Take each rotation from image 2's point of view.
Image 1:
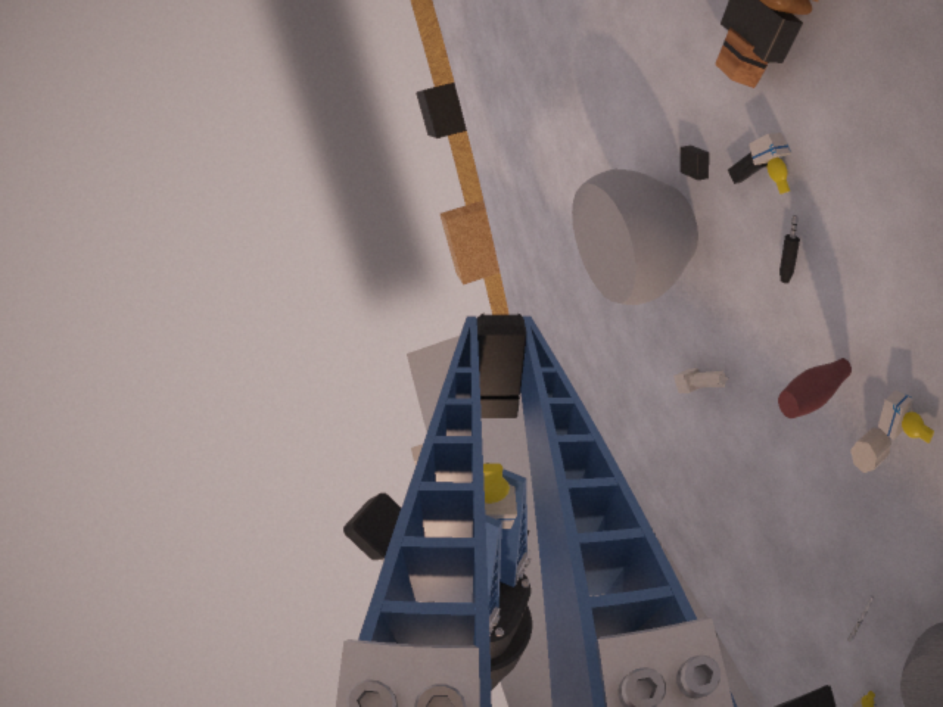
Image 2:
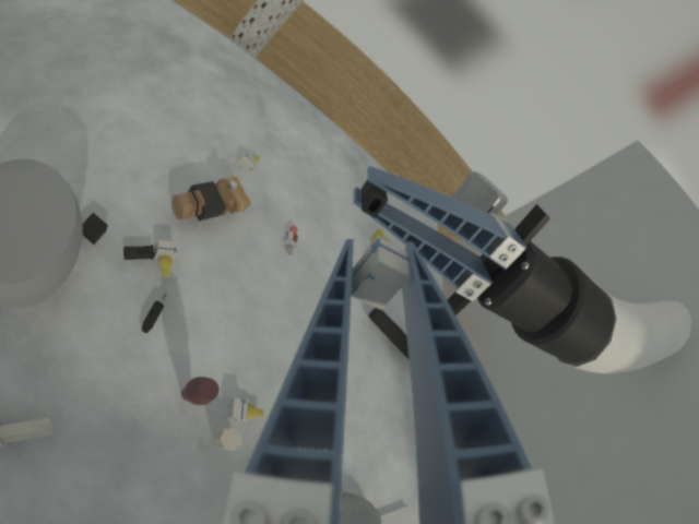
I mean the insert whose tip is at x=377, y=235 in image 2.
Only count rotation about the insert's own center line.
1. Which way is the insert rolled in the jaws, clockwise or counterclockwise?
clockwise

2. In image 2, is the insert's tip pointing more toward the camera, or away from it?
away

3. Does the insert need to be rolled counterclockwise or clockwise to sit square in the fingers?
counterclockwise
